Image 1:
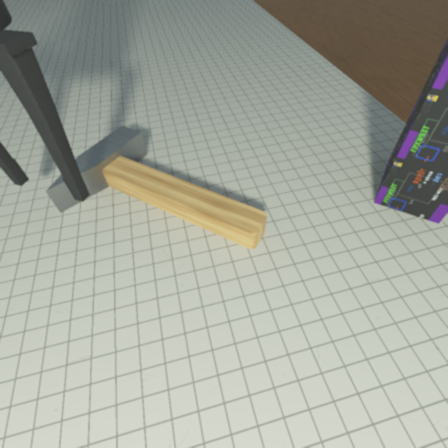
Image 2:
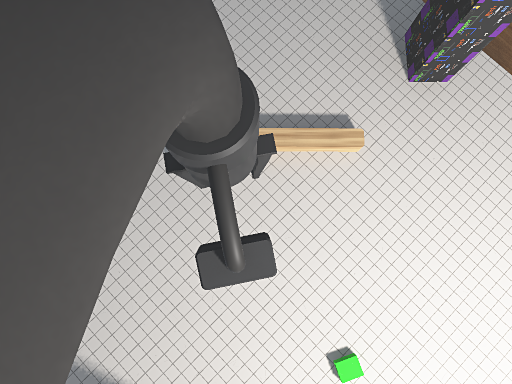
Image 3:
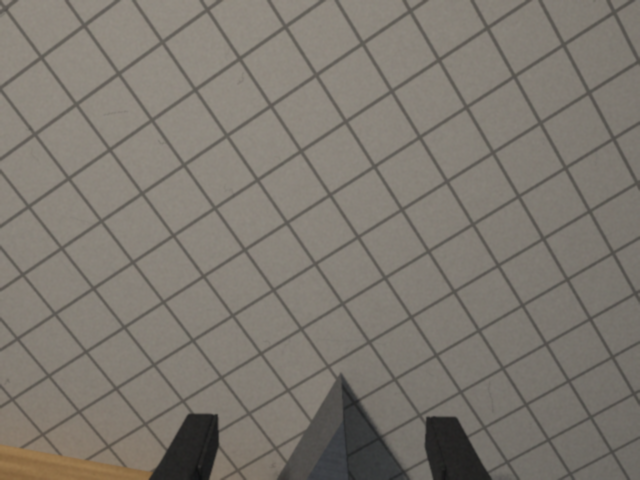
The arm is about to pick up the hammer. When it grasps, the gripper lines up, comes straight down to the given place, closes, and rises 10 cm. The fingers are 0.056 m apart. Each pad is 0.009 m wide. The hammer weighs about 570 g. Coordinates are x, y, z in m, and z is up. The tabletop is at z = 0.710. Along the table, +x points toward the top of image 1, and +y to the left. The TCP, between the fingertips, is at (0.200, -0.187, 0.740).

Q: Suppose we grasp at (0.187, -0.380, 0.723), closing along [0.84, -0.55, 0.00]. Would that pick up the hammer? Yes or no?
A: No
